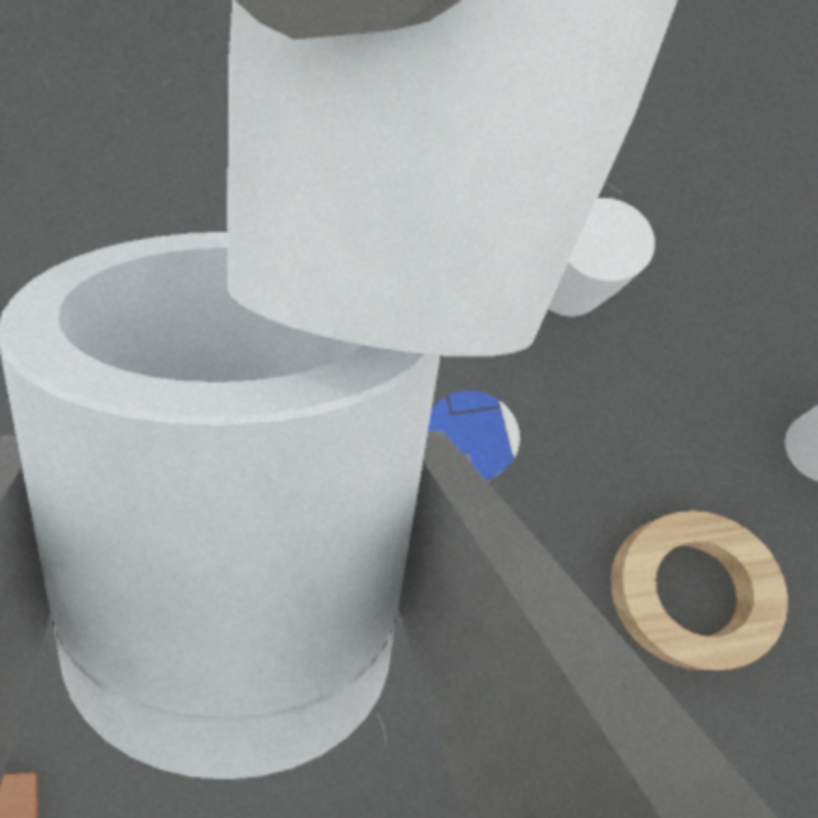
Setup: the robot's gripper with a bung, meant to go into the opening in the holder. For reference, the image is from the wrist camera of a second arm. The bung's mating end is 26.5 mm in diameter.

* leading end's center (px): (376, 307)
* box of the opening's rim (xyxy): [58, 247, 382, 381]
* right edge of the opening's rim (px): (381, 307)
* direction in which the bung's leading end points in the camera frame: [-0.12, 0.90, 0.41]
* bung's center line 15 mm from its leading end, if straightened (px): (400, 91)
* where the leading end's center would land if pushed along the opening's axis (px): (373, 338)
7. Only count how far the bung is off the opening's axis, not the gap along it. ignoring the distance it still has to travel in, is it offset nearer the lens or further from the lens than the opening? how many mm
nearer the lens, 5.8 mm
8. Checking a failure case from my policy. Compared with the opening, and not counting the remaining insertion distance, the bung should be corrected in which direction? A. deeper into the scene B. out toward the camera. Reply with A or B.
A
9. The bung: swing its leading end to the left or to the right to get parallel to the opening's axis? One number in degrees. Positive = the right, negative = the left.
7
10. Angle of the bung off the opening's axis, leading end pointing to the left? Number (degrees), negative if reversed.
7
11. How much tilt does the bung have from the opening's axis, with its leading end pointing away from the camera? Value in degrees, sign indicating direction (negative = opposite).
-11
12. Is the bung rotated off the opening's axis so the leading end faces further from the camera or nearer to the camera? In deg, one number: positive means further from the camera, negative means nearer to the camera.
-11
